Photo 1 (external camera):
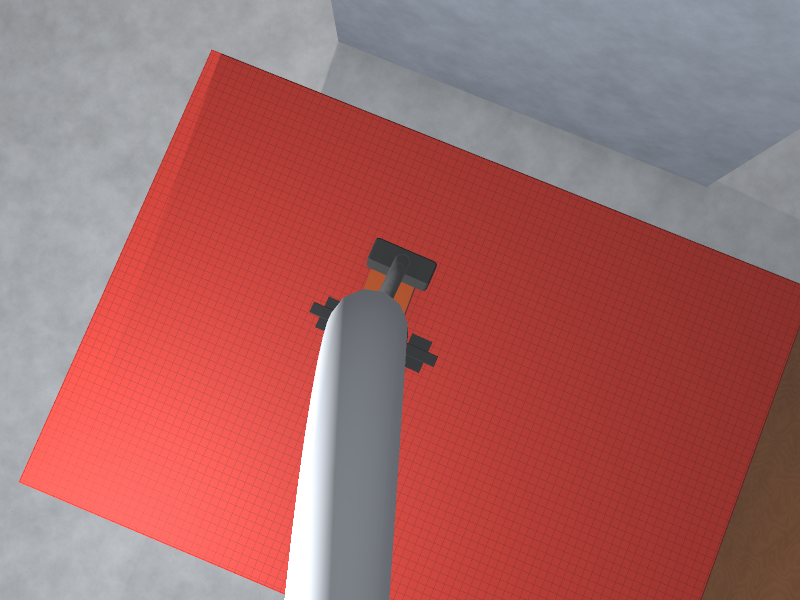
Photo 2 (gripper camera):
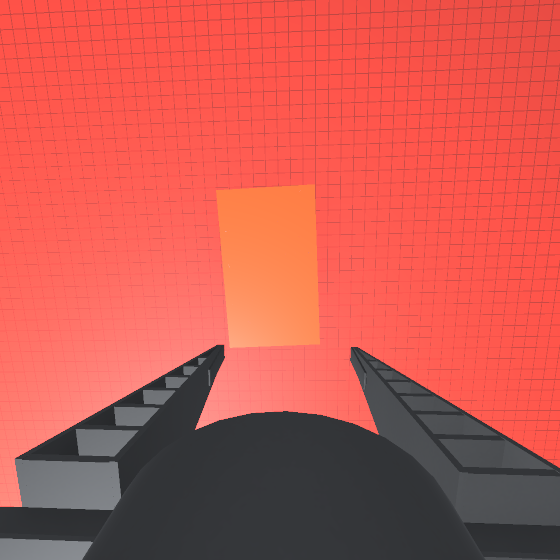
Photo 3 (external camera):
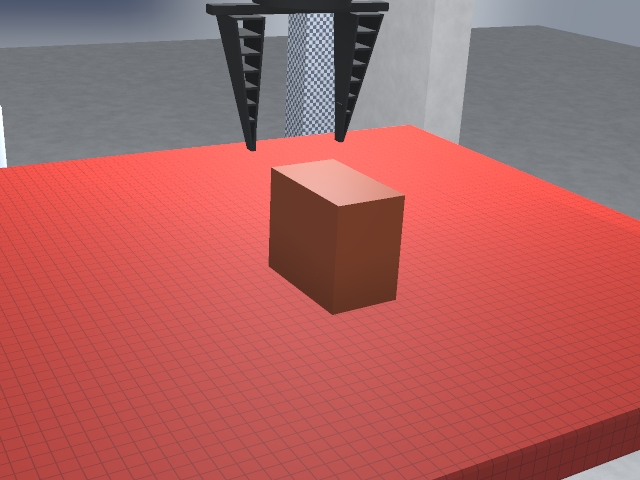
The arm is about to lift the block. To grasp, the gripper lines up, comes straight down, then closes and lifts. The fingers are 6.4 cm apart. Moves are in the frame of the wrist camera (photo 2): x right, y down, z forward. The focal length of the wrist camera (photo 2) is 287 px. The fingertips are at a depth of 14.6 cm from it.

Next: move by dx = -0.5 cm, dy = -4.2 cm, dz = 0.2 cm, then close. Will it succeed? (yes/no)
no

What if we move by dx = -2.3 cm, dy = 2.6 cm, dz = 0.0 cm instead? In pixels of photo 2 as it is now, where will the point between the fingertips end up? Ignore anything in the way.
(242, 403)

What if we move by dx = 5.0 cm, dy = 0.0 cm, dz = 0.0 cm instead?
(385, 352)
